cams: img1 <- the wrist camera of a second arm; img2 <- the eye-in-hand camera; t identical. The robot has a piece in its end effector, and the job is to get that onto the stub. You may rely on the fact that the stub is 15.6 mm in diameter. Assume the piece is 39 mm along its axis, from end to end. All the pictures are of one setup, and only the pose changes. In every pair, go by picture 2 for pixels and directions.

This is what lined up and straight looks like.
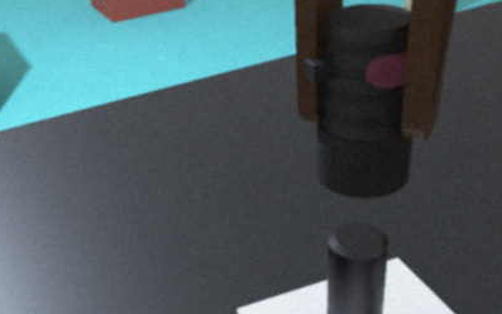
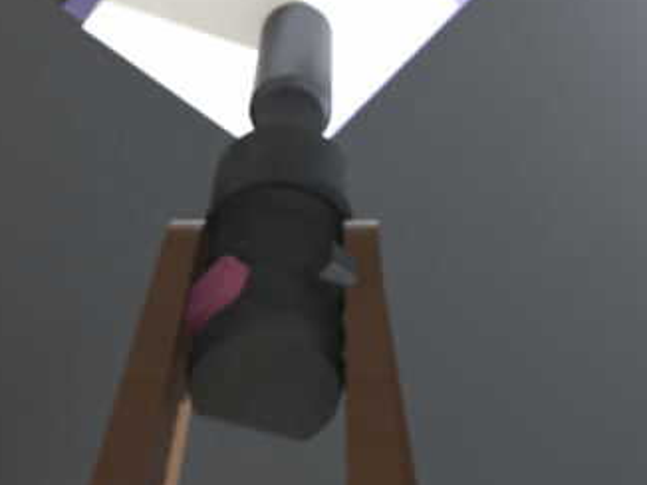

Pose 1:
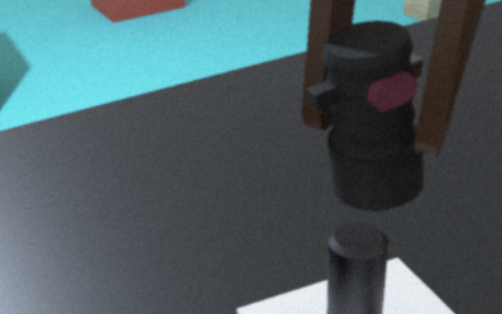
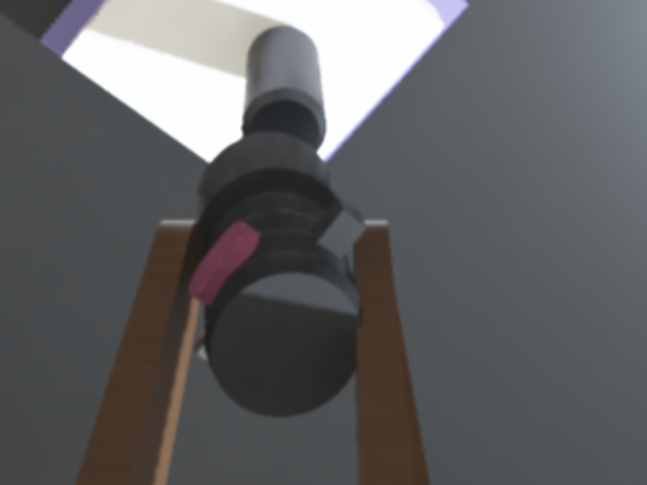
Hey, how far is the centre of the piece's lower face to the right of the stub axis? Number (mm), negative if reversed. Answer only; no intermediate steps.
-2.9
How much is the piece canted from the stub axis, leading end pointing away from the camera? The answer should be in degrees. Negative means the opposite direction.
8
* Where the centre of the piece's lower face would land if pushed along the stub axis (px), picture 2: (267, 150)
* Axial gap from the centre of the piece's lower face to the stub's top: 14.8 mm

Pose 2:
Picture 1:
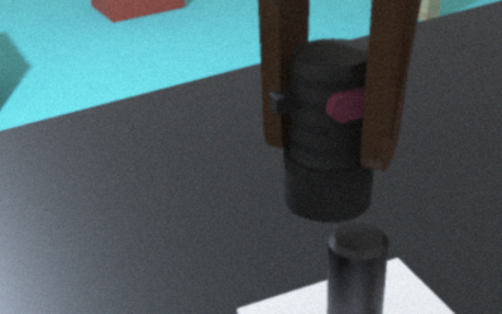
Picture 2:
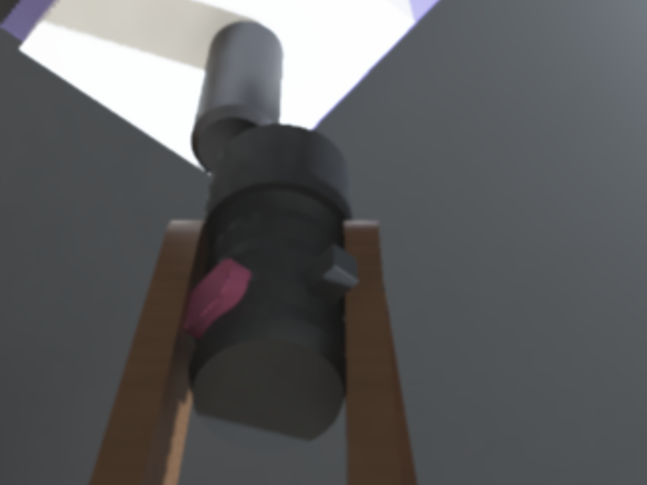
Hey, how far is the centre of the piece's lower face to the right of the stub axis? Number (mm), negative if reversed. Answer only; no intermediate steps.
8.2
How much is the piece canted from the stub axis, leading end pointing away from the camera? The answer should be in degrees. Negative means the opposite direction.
0
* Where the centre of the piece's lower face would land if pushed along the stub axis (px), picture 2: (282, 141)
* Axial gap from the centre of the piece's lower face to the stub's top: 10.3 mm

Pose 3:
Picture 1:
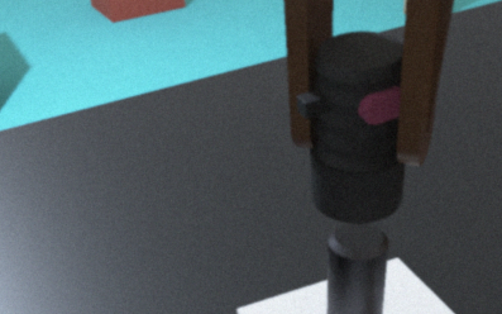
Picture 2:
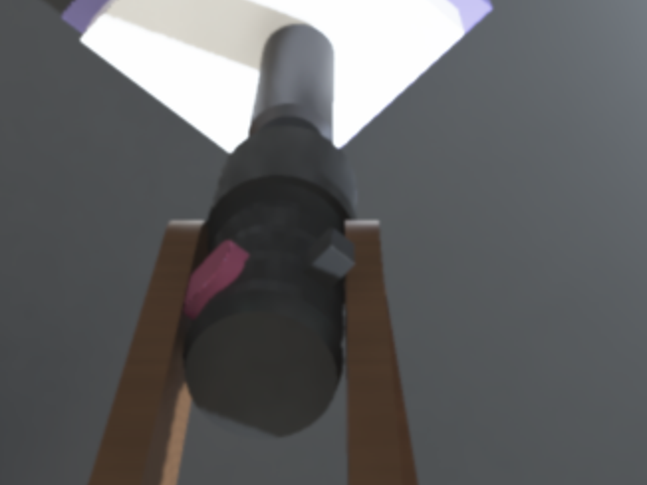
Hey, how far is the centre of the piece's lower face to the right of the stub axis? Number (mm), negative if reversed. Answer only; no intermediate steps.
0.4
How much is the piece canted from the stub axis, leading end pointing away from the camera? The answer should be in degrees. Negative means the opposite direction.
6
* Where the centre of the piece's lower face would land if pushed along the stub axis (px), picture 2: (293, 136)
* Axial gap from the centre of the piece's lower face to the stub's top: 13.8 mm

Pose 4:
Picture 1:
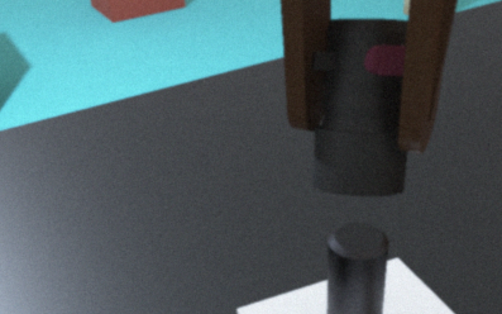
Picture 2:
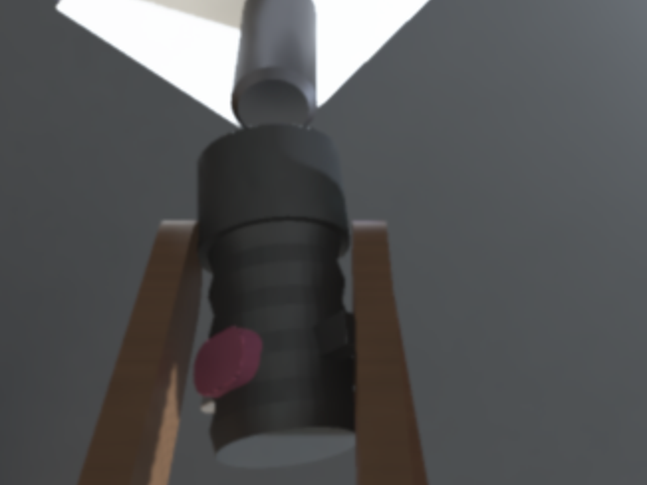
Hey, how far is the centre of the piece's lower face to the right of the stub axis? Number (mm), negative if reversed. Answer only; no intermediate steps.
-0.2
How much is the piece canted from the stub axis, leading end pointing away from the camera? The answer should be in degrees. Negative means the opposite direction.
-20
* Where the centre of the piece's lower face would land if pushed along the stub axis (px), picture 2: (273, 94)
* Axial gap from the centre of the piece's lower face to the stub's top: 16.7 mm
